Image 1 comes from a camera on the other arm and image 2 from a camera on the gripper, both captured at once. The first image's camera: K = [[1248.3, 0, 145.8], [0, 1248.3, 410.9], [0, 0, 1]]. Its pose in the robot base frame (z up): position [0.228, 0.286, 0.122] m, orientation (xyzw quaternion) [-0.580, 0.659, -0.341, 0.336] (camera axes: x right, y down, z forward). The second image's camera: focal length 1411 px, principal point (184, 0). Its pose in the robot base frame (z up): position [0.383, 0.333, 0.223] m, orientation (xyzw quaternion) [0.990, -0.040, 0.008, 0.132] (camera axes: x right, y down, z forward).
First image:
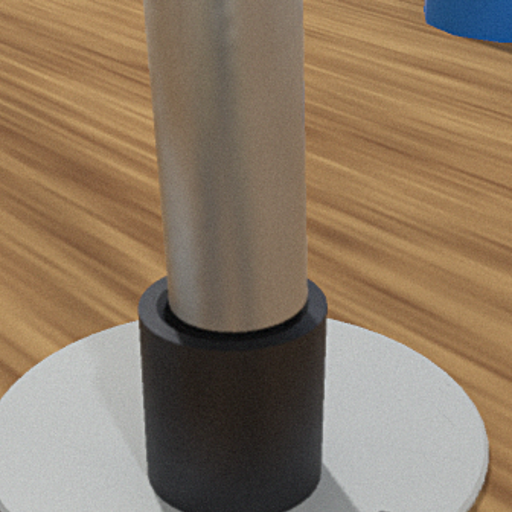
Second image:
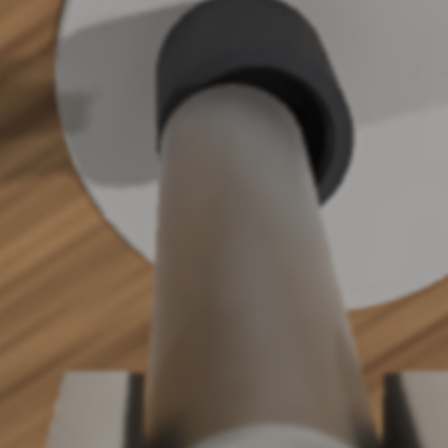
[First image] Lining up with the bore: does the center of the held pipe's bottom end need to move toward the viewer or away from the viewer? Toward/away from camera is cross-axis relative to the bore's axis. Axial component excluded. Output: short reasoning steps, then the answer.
The first image: tip at (237, 296), bore at (232, 303)
The second image: tip at (231, 153), bore at (255, 141)
Let g be the gap along the axis, d the offset away from the first image's camera, and s the offset to the right in the first image
s ≈ 0.9 mm
In the first image it looks 1.1 mm out along the axis: 0.88 g + 0.47 d = 1.1
In the second image it looks -3.7 mm across the axis (right is positive): 0.96 d - 0.28 s = -3.7
Solving: g = 3.2 mm, d = -3.6 mm
=> Away
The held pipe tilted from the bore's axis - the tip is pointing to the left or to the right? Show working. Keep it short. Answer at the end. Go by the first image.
Tip at (237, 296)
30 mm back along its center line: (227, 99)
If it were straight, that would be at (236, 96)
The difference has a component of 8.4 px to the left
At about 7.5 px/mm, that's 8.4 / 7.5 = 1.1 mm
Its back end leans asin(1.1 / 30) = 2° that way, so its tip points to the right
=> Right
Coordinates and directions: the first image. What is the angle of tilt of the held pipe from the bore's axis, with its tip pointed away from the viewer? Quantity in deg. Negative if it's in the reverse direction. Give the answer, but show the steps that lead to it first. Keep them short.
If it were straight, the held pipe would be seen about 62° from end-on
It's seen about 61° from end-on
Its back end leans 62 - 61 = 1° toward the viewer, so its tip points away from the viewer
=> 1
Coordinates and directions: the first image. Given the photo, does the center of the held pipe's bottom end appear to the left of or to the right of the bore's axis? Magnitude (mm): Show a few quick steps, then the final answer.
Tip at (237, 296), bore at (232, 303)
Gap along the axis ≈ 3.2 mm
Pushed straight in, it lands at (238, 315)
Its miss has a component of 5.8 px to the right
Scale that way ≈ 6.7 px/mm
Offset = 5.8 / 6.7 = 0.9 mm
=> Right, 0.9 mm
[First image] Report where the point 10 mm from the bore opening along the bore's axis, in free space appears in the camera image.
(231, 243)
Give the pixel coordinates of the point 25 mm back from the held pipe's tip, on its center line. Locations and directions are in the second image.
(238, 219)
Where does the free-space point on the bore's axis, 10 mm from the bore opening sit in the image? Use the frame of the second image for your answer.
(261, 167)
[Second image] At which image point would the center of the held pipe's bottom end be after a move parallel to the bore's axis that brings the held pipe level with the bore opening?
(230, 145)
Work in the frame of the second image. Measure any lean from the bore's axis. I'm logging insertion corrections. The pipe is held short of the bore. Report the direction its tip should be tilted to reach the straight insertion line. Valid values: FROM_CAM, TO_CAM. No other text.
TO_CAM
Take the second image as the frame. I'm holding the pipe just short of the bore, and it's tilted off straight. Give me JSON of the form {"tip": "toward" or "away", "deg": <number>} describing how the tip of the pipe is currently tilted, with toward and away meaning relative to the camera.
{"tip": "away", "deg": 2}
